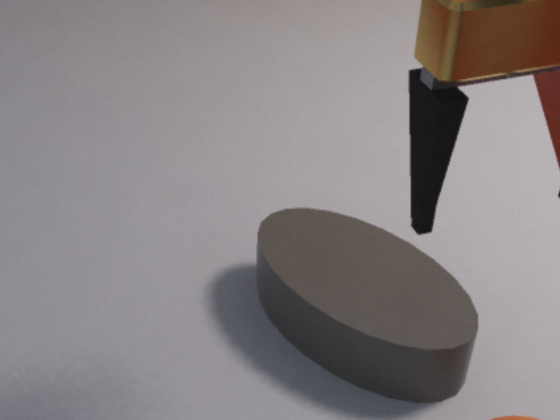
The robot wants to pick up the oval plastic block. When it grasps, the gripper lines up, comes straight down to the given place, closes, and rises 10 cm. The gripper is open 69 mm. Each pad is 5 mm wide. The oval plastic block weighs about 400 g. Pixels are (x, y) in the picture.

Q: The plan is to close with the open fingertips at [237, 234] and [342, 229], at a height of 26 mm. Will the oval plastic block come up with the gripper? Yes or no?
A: No
